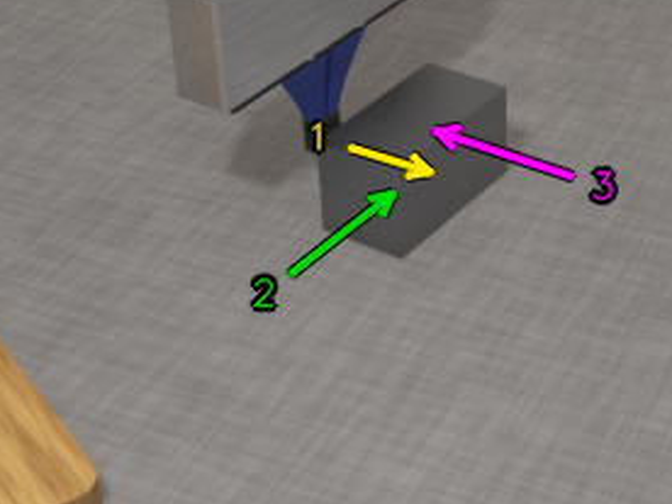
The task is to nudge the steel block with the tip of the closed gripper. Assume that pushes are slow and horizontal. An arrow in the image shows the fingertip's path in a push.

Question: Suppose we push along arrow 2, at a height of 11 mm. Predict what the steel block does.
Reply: It slides along with almost no turn.

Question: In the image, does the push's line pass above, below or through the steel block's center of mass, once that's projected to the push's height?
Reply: Through it

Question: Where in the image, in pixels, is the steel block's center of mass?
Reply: [415, 157]

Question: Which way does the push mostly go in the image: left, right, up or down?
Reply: right

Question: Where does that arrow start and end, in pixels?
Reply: From [291, 273] to [392, 194]
